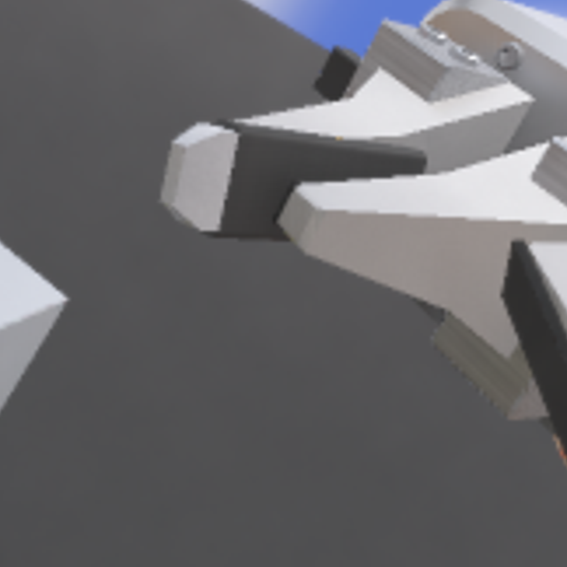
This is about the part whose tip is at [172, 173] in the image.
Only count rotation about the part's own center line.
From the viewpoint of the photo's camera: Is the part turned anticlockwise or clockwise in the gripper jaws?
Anticlockwise
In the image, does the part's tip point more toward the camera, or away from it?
Toward
